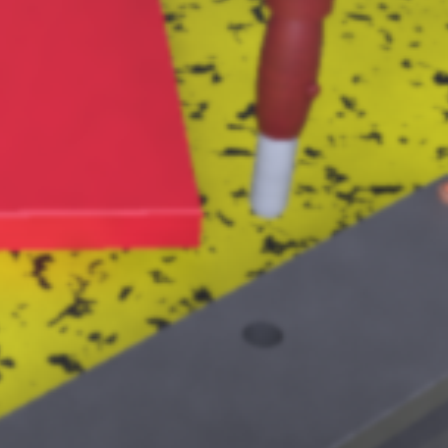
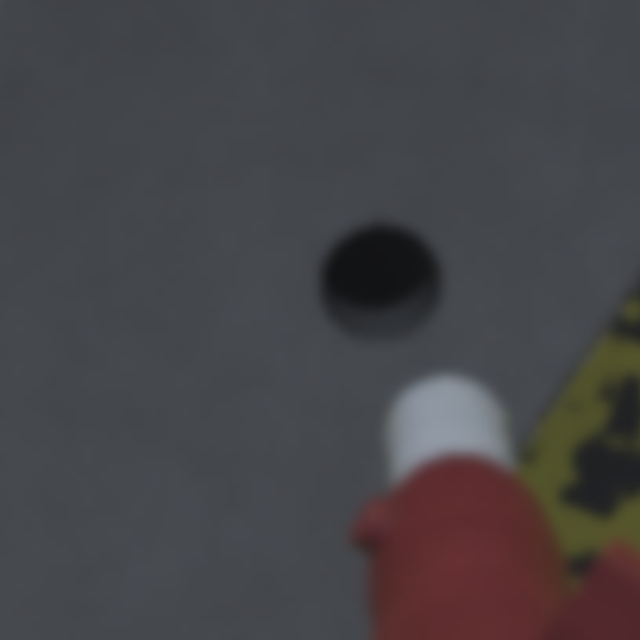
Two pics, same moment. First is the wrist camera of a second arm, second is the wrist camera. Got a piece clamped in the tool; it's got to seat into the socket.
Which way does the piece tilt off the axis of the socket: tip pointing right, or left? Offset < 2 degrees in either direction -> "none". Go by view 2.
none

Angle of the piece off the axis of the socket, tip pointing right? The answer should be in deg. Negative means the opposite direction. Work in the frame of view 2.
1
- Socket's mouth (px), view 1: [262, 334]
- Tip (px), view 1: [267, 209]
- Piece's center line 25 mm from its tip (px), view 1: [291, 52]
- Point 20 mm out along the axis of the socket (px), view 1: [276, 225]
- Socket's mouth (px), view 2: [380, 283]
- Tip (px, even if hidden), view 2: [445, 426]
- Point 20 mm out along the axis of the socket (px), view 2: [404, 401]
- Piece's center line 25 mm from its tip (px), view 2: [472, 614]
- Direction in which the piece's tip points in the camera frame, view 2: [-0.03, -0.35, 0.94]
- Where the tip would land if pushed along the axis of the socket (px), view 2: [415, 293]
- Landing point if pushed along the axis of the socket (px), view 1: [252, 330]
